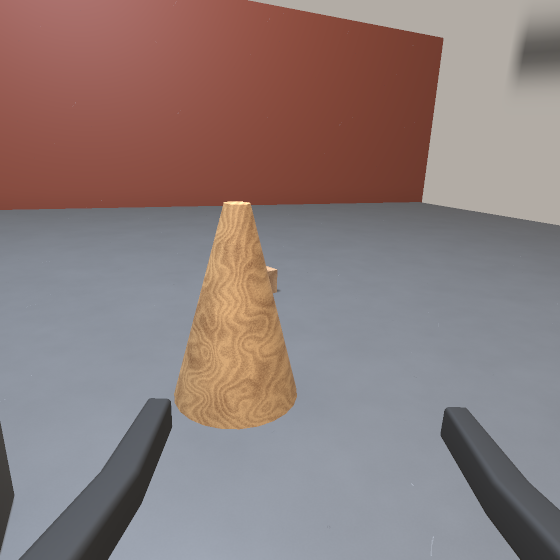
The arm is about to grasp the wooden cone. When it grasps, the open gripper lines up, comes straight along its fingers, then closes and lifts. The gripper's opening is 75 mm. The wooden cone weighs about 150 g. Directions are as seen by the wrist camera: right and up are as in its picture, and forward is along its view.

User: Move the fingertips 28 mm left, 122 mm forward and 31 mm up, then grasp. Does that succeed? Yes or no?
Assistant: No
